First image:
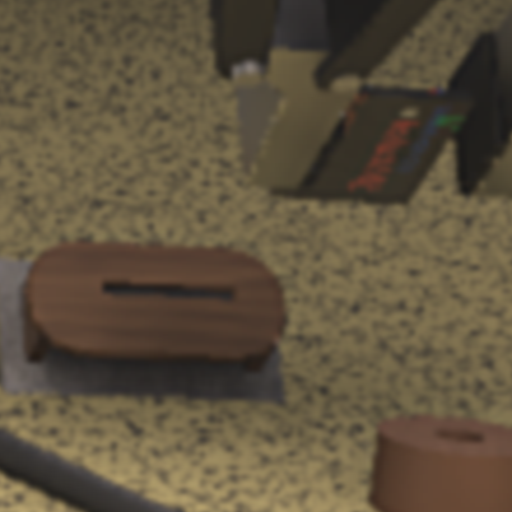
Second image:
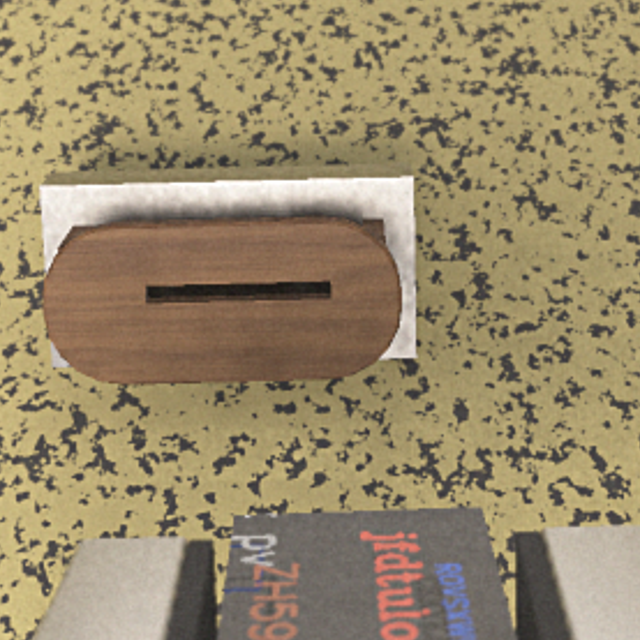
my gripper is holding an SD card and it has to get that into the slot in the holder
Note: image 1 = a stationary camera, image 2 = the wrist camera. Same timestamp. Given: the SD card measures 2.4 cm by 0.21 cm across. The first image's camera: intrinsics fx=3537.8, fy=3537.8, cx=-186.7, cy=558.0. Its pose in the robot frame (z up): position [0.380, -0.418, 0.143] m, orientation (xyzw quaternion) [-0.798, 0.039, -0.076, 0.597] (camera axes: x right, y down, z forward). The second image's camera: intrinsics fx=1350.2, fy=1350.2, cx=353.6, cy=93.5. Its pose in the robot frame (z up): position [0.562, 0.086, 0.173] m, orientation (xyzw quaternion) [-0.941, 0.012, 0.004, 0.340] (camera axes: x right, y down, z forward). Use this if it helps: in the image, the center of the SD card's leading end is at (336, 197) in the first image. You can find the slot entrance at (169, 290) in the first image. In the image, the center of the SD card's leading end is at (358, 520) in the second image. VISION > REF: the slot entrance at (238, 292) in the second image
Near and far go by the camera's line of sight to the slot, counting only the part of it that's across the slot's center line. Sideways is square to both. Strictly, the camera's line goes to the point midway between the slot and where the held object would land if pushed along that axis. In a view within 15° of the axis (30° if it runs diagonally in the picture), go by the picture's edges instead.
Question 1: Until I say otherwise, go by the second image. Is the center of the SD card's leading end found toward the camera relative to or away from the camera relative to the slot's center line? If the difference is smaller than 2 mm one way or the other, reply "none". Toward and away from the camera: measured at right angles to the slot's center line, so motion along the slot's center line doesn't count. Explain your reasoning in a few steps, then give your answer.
The second image: leading end at (358, 520), slot at (238, 292)
The first image: leading end at (336, 197), slot at (169, 290)
Let g be the gap along the axis, d the offset away from the second image's camera, and s the offset to the right in the second image
s ≈ 15.9 mm
In the second image it looks 18.8 mm out along the axis: 0.34 g + 0.93 d - 0.12 s = 18.8
In the first image it looks 26.7 mm out along the axis: 0.52 g - 0.79 d + 0.33 s = 26.7
Solving: g = 48.3 mm, d = 4.6 mm
Answer: Away
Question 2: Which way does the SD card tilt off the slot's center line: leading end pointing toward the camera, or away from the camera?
Away
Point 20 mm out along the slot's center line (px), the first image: (199, 237)
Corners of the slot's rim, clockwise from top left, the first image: (102, 281), (235, 287), (236, 299), (102, 294)
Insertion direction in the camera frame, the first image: [-0.17, 0.39, 0.91]
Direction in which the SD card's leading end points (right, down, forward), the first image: [-0.19, 0.43, 0.88]
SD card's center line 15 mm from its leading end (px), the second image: (363, 599)
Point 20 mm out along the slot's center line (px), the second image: (224, 349)
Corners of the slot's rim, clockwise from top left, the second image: (145, 285), (330, 281), (331, 299), (146, 303)
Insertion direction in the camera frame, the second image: [-0.01, -0.19, 0.98]
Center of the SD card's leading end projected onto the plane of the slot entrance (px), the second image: (355, 337)
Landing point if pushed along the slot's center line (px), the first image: (255, 328)
